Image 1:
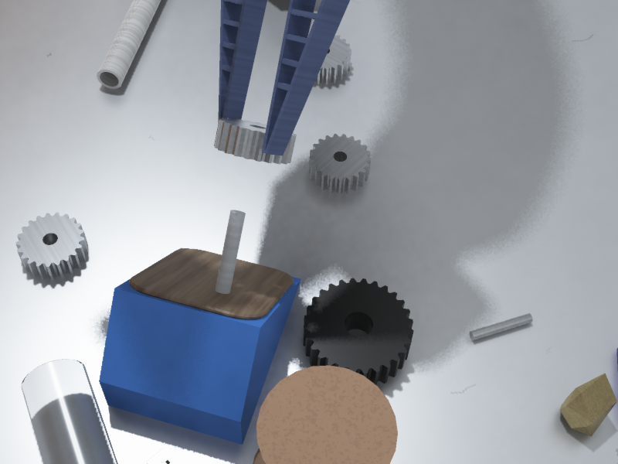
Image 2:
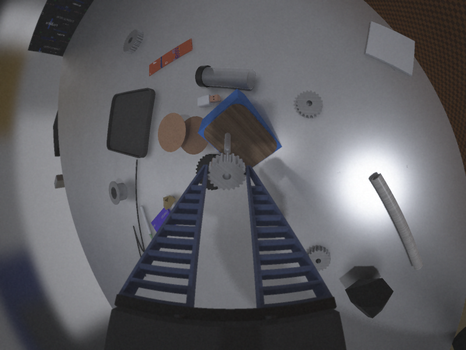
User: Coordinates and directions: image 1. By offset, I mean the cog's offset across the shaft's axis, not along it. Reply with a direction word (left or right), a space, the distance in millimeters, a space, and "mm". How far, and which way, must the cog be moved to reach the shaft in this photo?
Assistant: left 1.1 mm
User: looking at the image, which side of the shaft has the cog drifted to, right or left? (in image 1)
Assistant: right
